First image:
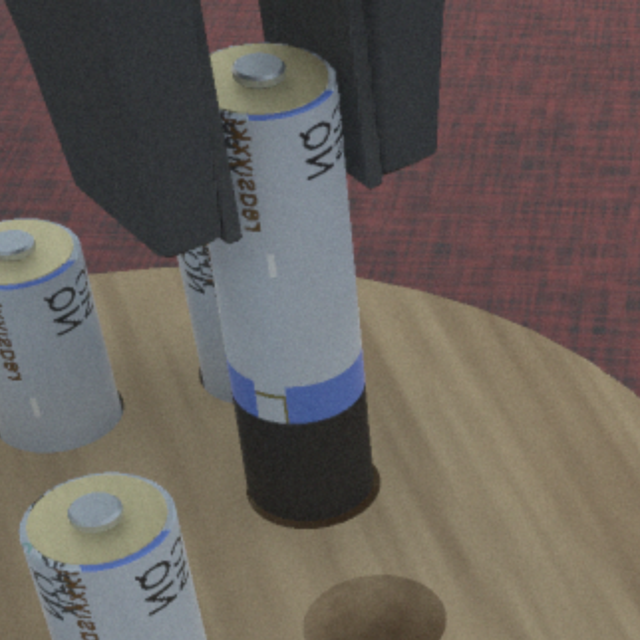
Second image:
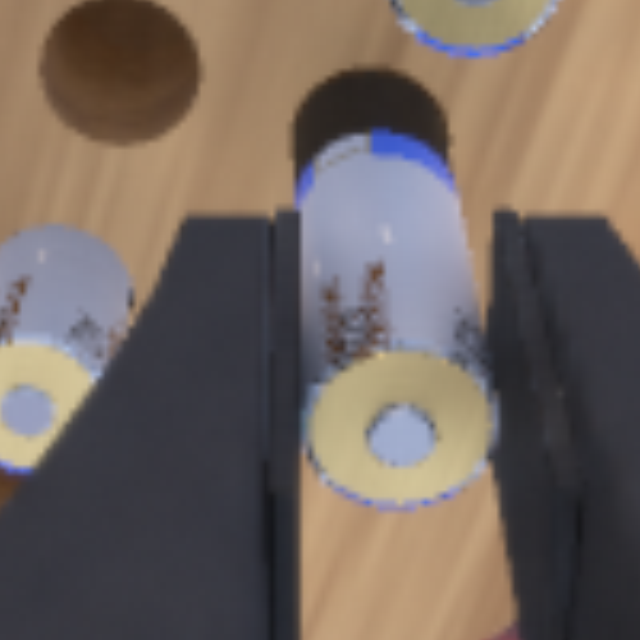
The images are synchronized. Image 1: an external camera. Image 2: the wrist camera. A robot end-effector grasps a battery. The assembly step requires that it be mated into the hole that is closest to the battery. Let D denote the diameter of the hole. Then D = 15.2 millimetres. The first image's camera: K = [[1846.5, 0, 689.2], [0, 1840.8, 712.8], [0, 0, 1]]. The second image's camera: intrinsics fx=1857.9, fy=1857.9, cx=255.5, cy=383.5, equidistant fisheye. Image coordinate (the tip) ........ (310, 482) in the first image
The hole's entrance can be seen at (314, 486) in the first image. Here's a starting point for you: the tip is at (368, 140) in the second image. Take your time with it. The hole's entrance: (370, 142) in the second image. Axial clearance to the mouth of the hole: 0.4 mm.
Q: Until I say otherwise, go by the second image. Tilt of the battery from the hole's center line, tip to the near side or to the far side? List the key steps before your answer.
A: If it were straight, the battery would be seen about 22° from end-on
It's seen about 24° from end-on
Its rear end leans 24 - 22 = 2° to the far side, so its tip points to the near side
So: near side

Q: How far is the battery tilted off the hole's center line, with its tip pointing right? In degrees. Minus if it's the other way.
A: 0

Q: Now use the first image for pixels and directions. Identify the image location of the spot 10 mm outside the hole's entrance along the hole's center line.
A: (302, 415)

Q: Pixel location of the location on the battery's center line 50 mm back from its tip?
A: (259, 77)

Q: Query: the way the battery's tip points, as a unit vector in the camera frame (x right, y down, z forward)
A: [-0.05, 0.67, 0.74]

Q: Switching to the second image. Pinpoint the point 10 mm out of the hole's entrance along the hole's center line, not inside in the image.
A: (373, 183)

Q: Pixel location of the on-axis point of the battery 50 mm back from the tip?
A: (401, 429)

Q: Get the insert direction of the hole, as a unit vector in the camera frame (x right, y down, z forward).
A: [0.02, -0.49, 0.87]

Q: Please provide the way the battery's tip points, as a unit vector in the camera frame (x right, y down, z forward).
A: [0.01, -0.52, 0.85]

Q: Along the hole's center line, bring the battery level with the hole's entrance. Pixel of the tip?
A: (368, 138)

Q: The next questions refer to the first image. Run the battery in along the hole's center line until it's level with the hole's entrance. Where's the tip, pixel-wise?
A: (311, 485)
